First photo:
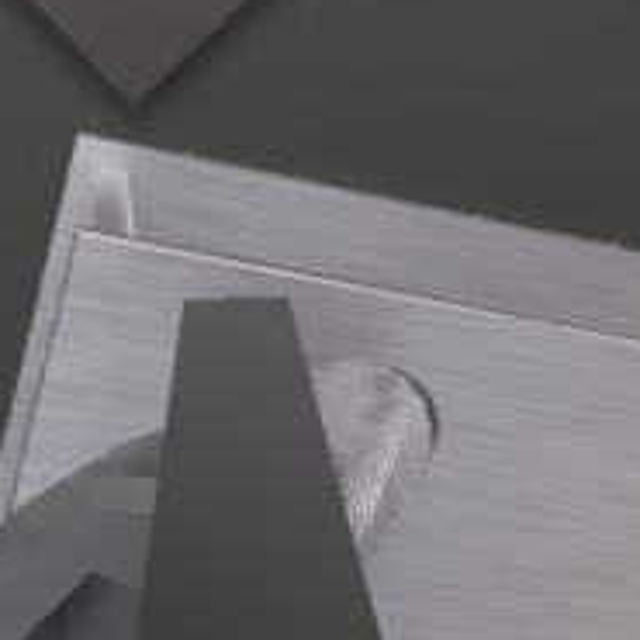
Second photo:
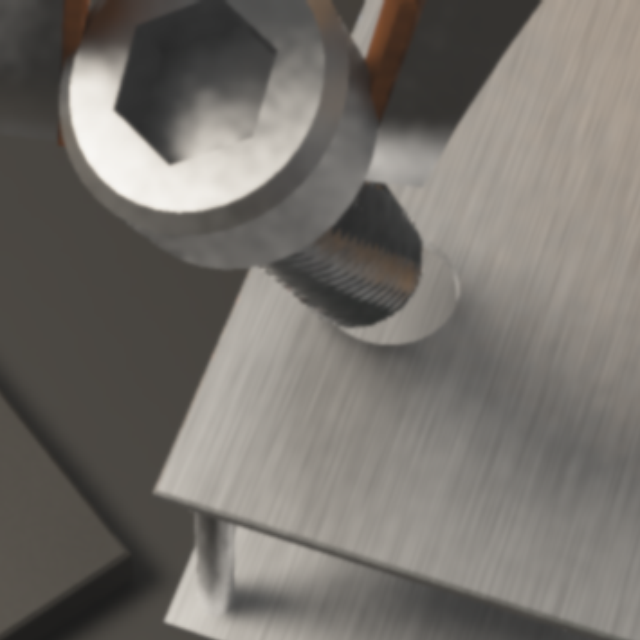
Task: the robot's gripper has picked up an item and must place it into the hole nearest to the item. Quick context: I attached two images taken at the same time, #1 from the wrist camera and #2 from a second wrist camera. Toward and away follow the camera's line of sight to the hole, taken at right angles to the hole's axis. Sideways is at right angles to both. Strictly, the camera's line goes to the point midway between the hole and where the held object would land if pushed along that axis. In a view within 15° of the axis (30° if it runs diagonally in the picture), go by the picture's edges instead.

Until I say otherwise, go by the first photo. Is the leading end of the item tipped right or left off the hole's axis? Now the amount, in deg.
16° right
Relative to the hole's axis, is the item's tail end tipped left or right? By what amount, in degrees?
16° left
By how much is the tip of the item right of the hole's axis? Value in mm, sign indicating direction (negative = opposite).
-0.3
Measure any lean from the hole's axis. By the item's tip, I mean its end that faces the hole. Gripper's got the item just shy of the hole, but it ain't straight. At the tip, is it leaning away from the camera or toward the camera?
Away
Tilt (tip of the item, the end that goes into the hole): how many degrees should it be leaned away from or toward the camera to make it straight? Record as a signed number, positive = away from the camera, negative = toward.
-22°
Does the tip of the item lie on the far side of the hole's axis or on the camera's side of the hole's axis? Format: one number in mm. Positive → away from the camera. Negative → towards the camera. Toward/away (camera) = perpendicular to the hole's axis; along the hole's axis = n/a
-4.2
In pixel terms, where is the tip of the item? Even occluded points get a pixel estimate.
(360, 432)
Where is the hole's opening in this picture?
(364, 435)
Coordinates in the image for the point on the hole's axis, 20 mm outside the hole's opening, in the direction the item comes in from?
(403, 533)
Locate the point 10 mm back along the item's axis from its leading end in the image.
(338, 455)
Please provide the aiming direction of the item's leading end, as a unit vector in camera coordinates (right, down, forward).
[0.26, 0.04, 0.96]
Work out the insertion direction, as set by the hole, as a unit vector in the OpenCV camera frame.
[-0.14, -0.20, 0.97]
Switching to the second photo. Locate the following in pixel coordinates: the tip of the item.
(359, 264)
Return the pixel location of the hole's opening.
(387, 285)
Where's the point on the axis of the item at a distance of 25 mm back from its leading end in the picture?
(311, 211)
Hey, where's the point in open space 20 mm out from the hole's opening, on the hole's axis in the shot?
(402, 181)
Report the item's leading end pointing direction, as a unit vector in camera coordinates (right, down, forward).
[0.35, 0.07, 0.93]
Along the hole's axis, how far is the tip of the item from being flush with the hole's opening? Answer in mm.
6.4 mm
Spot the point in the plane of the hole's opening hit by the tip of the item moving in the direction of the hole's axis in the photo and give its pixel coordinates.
(355, 295)
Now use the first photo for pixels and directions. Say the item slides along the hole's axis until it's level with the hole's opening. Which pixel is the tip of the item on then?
(349, 404)
